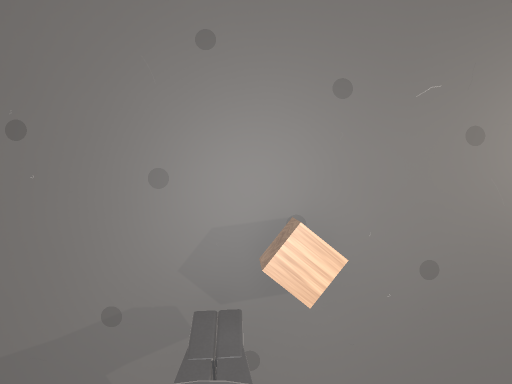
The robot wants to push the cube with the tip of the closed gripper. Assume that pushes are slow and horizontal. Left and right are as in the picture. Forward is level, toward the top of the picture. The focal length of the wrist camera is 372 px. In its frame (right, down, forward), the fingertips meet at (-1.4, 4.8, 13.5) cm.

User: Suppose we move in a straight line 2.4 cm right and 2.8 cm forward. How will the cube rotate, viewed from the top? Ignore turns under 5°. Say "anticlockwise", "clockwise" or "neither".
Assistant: clockwise
